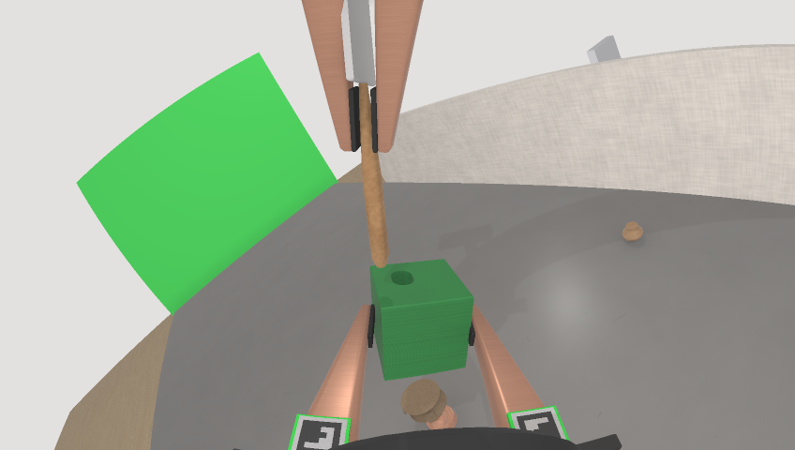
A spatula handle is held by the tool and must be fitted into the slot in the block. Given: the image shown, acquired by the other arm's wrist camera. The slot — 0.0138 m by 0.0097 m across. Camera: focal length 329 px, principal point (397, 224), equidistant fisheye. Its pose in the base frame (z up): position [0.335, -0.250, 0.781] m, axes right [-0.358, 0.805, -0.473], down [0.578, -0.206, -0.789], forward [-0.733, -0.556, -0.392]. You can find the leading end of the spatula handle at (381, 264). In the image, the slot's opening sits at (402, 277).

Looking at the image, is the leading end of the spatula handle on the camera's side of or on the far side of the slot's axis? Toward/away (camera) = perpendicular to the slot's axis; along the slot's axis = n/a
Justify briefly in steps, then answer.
Leading end at (381, 264), slot at (402, 277)
Gap along the axis ≈ 11.1 mm
Pushed straight in, it lands at (382, 288)
Its miss has a component of 10.3 px towards the camera
Scale that way ≈ 1.11 px/mm
Offset = 10.3 / 1.11 = 9.3 mm
Answer: Camera's side
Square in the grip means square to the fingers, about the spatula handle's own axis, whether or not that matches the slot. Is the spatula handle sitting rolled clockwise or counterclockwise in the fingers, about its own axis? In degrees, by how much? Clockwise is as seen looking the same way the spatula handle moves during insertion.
0°
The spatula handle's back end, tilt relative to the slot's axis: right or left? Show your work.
Leading end at (381, 264)
50 mm back along its center line: (368, 138)
If it were straight, that would be at (377, 137)
The difference has a component of 9.6 px left
At about 2.77 px/mm, that's 9.6 / 2.77 = 3.5 mm
Its back end leans asin(3.5 / 50) = 4° that way, so its leading end points right
Answer: Left
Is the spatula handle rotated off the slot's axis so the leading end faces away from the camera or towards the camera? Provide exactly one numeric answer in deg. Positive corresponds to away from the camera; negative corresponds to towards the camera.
+1
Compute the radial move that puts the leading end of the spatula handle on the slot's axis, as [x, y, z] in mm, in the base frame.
[-11.4, 2.3, -5.0]
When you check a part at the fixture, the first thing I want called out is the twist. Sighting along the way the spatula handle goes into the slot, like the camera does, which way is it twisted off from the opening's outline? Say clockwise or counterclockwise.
clockwise
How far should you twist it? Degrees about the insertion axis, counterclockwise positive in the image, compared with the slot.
+20
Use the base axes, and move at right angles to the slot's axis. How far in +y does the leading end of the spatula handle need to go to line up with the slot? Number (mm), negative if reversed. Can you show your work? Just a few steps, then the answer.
Move right ≈ 8.5 mm, along [-0.38, 0.80, -0.46]
Move away from the camera ≈ 9.3 mm, along [-0.87, -0.48, -0.11]
y: 8.5 × 0.8 + 9.3 × -0.48 = 2.3 mm
Answer: +2.3
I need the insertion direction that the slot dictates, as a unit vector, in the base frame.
[0.31, -0.36, -0.88]
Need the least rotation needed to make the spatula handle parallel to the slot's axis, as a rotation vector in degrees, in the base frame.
[-3, -2, 0]
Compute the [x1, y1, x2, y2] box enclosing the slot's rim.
[390, 270, 414, 285]
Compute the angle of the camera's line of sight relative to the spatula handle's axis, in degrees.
64°
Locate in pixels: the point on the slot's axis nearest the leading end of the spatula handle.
(401, 254)
